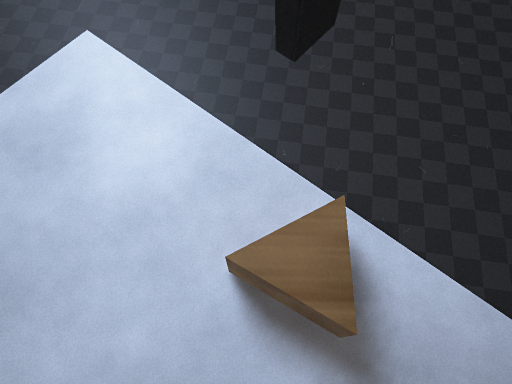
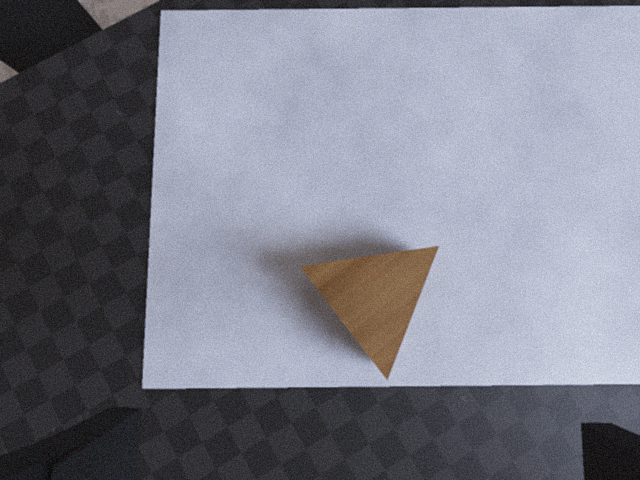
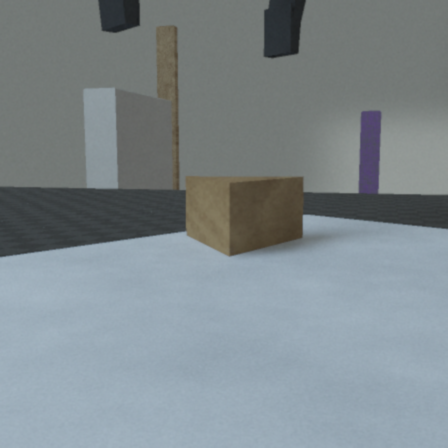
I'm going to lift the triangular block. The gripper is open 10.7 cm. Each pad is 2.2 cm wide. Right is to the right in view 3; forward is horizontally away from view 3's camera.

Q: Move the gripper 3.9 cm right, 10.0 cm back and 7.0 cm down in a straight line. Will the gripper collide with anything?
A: No
